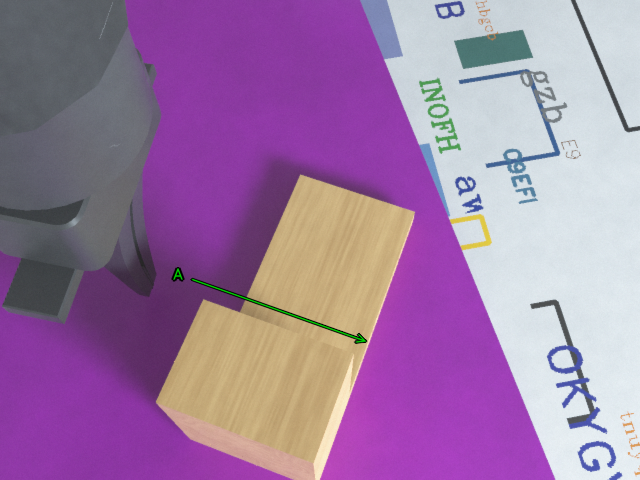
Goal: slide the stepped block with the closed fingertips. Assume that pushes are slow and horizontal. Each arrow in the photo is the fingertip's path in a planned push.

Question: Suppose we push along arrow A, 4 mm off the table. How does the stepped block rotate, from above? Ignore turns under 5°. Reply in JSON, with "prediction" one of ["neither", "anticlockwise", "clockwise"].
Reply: {"prediction": "clockwise"}
